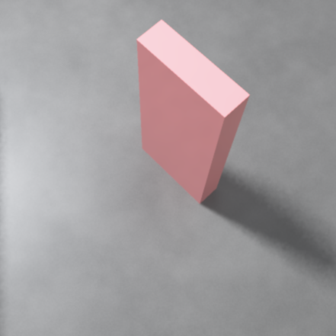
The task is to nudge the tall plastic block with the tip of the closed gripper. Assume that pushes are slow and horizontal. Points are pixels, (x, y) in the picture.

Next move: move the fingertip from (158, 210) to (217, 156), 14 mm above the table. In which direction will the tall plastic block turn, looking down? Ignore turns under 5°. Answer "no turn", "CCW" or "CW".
CCW
